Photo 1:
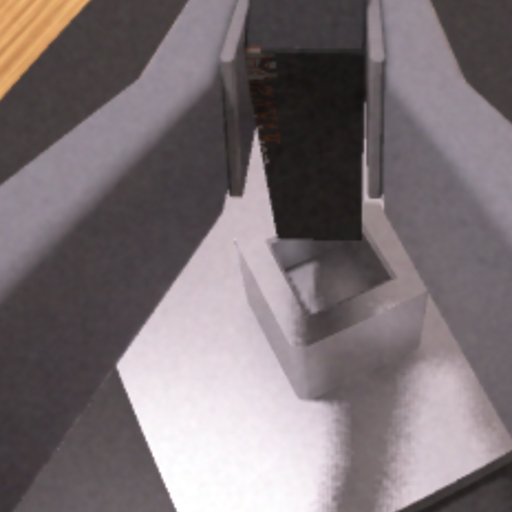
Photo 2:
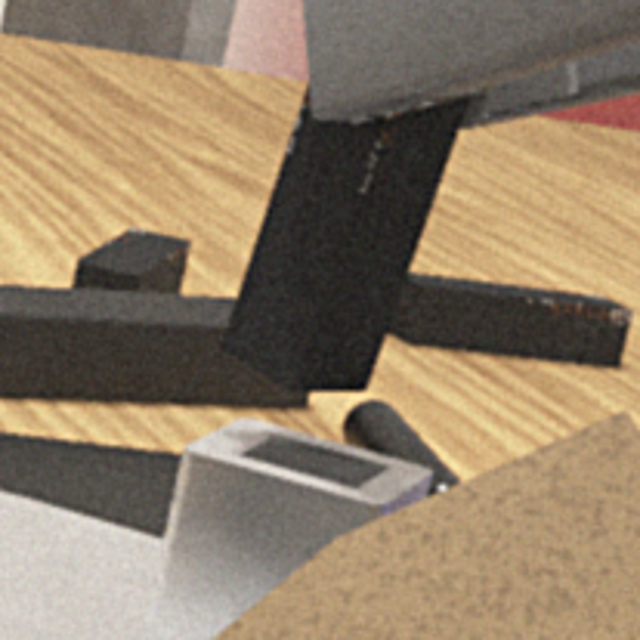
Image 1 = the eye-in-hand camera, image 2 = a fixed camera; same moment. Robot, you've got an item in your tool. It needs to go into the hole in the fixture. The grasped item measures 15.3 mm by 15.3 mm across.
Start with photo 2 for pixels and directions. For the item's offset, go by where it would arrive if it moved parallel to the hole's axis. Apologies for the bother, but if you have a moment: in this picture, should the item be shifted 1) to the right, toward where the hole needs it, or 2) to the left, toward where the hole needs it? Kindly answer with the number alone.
1

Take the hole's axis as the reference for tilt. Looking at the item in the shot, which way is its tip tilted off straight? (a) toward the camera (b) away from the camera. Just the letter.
b

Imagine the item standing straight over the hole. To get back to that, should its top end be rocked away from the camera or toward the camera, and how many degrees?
Away from the camera, 5 degrees.

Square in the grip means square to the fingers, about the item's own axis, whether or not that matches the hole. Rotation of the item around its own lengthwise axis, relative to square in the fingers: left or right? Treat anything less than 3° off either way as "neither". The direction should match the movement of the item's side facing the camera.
neither

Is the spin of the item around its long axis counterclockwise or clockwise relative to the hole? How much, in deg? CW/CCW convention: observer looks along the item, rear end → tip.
Clockwise, 28°

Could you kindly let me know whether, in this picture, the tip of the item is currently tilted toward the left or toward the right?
The tip is tilted toward the left.

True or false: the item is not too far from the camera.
False

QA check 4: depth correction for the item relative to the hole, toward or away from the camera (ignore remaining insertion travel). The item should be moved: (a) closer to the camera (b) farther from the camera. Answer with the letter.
a
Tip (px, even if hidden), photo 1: (320, 203)
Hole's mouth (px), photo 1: (330, 259)
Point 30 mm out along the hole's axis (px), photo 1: (326, 171)
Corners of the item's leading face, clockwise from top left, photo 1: (284, 168), (360, 169), (359, 239), (279, 237)
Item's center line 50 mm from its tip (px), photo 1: (310, 49)
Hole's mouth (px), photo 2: (310, 459)
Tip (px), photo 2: (292, 370)
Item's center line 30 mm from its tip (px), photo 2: (360, 175)
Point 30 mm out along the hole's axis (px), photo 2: (357, 256)
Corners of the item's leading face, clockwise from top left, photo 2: (223, 349), (295, 349), (362, 391), (290, 392)
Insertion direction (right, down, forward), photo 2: [-0.17, 0.95, 0.26]
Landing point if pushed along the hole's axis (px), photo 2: (275, 447)
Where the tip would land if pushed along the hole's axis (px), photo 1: (322, 235)
